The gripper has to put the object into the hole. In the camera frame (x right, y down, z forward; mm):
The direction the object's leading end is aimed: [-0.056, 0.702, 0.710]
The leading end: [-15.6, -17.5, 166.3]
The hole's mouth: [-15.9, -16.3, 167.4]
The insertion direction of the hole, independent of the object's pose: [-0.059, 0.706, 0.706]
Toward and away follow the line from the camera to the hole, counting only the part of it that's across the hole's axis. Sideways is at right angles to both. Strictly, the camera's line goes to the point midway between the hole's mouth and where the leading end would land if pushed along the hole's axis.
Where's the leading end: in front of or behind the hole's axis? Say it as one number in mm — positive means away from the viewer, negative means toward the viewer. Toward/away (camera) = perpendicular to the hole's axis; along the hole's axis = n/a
0
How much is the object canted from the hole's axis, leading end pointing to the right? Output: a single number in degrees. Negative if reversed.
0
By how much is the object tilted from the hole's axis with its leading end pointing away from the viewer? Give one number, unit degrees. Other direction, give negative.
0
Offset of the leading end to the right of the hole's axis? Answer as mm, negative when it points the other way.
0
